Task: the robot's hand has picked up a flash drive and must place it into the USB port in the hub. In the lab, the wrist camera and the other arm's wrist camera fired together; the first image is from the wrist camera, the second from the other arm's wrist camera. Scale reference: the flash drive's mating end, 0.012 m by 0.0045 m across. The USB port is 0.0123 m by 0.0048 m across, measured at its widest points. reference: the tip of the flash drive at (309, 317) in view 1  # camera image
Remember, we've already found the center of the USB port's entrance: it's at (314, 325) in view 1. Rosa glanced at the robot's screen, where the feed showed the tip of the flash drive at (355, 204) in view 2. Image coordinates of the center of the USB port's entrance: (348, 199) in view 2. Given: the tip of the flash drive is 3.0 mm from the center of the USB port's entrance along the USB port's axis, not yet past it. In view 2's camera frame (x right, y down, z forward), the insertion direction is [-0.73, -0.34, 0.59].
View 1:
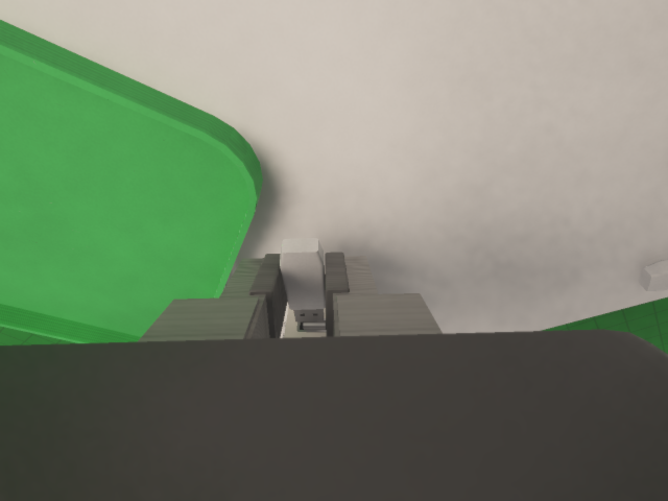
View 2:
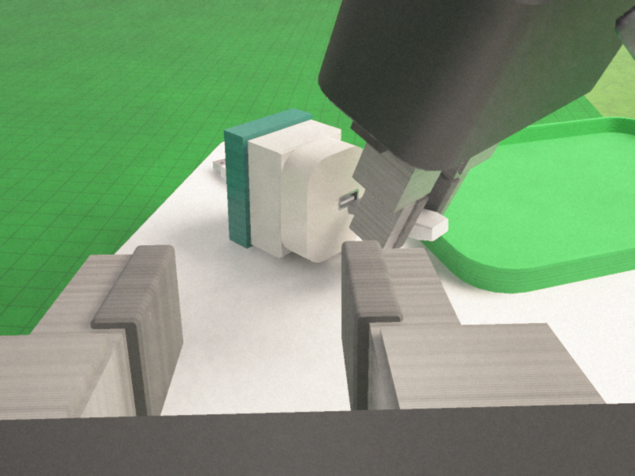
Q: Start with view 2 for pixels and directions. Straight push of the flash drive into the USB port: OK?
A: No. Swing the flash drive's tail end 4.5° down in the image and 3.0° away from the camera, pivoting on its tip. Turn it 2.5° clockwise, as seen from its tail end. Move the flash drive 0.9 mm up in the image and 2.6 mm toward the camera. Then guide it straight in.
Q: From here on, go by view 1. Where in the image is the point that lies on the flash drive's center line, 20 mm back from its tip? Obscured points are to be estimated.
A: (306, 290)
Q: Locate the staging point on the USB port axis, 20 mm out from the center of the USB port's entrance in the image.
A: (311, 295)
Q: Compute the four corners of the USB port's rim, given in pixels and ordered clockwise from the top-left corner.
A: (300, 320), (328, 320), (328, 329), (299, 329)
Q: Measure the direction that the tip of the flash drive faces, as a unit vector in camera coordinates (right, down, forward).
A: [0.01, 0.66, 0.75]
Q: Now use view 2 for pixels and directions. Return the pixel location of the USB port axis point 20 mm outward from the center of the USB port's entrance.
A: (383, 213)
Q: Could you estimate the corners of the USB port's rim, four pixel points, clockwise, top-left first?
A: (340, 199), (357, 190), (356, 200), (339, 208)
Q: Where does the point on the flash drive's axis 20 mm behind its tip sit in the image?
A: (390, 214)
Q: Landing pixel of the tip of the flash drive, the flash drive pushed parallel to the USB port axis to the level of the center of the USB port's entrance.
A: (350, 202)
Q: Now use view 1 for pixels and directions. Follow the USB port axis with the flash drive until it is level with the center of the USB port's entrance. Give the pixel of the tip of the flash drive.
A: (310, 321)
